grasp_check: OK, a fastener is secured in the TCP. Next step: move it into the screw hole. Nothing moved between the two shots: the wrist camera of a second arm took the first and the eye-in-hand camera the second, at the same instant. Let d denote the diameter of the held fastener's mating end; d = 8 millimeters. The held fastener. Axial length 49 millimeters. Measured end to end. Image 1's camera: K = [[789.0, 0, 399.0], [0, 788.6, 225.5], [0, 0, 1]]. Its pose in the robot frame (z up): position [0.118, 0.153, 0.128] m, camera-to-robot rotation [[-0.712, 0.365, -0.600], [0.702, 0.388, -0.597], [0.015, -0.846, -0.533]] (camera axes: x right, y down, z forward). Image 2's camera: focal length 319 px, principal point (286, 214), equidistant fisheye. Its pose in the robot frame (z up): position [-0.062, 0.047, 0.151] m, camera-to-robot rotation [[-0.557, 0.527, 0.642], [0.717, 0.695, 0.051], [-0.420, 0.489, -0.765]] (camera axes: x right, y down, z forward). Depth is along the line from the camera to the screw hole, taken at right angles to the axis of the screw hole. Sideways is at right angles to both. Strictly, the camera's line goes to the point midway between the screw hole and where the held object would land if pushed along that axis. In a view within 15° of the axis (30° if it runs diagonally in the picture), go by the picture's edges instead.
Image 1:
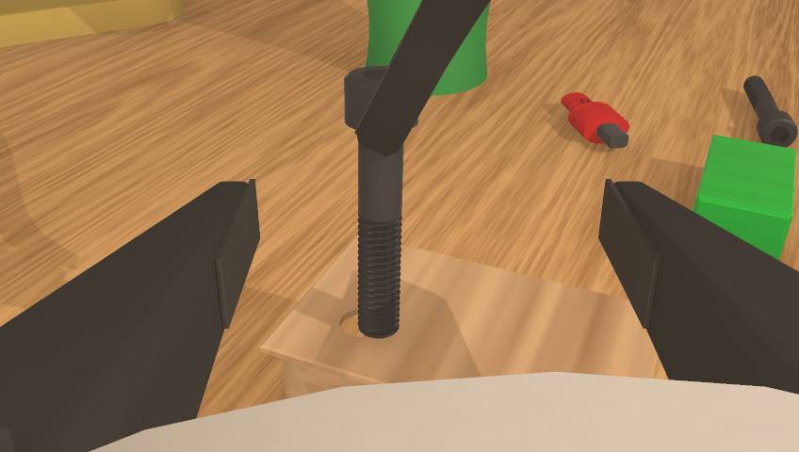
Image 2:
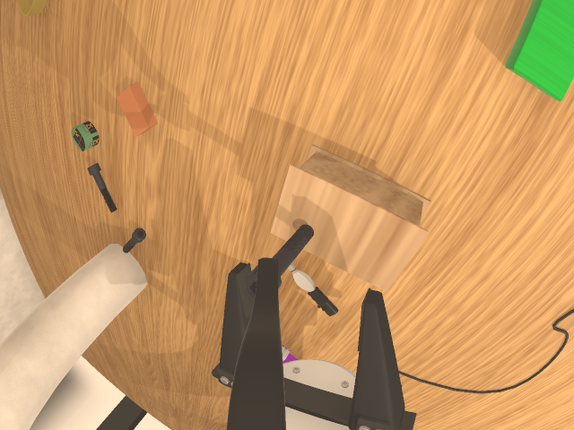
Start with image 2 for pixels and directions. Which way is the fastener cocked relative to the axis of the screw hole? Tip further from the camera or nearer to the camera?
further
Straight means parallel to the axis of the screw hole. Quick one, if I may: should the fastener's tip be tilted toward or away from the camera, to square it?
Toward
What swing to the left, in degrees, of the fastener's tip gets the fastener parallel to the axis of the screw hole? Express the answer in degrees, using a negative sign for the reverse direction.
3
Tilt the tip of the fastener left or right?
Left
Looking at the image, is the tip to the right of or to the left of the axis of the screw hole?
right
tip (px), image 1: (378, 327)
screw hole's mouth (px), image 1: (362, 322)
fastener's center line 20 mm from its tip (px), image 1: (379, 234)
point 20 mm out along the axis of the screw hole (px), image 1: (361, 236)
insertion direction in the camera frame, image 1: [-0.01, 0.85, 0.53]
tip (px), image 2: (306, 231)
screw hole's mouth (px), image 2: (300, 226)
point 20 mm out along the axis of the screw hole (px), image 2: (283, 249)
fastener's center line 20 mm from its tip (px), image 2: (289, 251)
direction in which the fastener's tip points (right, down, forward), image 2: [0.42, -0.40, 0.81]
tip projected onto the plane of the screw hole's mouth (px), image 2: (307, 230)
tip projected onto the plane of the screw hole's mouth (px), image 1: (378, 329)
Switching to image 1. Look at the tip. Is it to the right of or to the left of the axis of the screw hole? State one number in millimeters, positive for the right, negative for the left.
3
